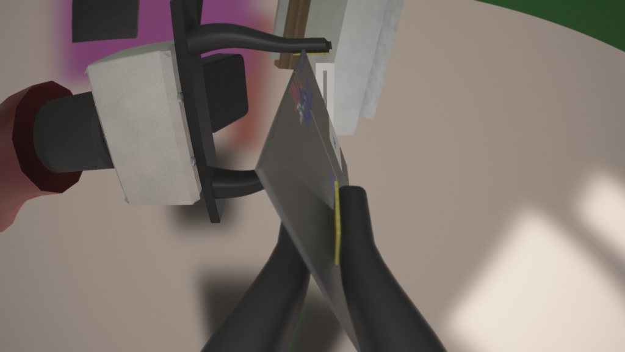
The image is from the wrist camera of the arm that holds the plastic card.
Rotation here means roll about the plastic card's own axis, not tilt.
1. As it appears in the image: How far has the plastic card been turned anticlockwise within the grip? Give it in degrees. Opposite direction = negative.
19
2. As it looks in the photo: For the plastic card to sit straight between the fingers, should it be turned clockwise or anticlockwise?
clockwise
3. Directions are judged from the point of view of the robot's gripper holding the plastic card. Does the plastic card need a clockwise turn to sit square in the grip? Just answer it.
yes
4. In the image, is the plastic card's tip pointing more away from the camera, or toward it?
away
